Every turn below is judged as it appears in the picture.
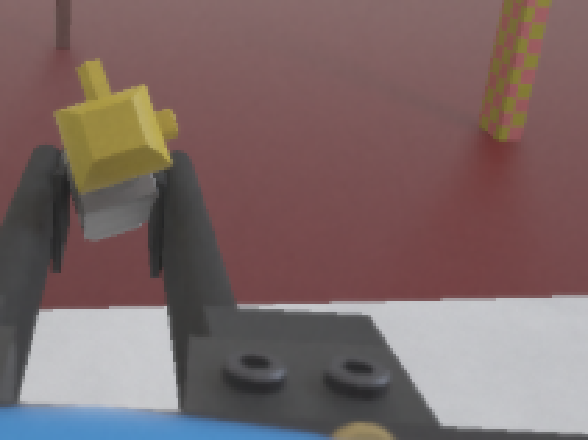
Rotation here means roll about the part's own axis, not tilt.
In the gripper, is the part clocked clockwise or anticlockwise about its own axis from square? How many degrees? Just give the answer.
anticlockwise, 20 deg
